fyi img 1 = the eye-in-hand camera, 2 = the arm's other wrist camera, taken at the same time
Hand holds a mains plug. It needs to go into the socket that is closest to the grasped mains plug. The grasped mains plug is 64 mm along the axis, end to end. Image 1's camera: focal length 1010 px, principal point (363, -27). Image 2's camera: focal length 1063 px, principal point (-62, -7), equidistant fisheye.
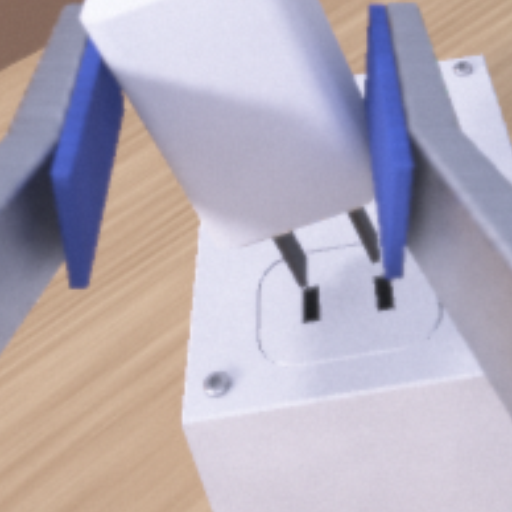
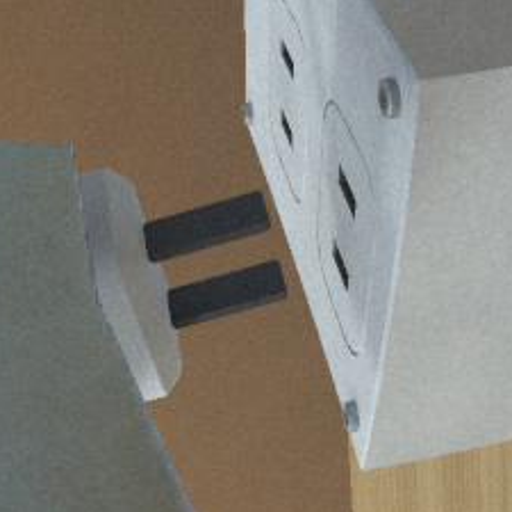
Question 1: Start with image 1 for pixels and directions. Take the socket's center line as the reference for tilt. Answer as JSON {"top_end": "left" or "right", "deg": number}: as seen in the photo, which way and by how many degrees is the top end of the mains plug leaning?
{"top_end": "left", "deg": 12}
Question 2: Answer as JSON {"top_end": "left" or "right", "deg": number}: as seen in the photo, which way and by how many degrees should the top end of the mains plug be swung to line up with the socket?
{"top_end": "right", "deg": 12}
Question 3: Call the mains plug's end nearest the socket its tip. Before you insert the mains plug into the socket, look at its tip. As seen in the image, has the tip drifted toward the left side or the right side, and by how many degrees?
The right side, 12 degrees
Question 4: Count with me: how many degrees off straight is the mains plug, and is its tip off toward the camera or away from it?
3 degrees, toward the camera.
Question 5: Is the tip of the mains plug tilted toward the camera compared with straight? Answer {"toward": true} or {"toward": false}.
{"toward": true}
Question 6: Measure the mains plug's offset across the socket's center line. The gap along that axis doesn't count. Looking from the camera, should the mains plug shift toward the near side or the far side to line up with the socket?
Far side
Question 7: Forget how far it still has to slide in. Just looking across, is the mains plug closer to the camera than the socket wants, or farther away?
closer
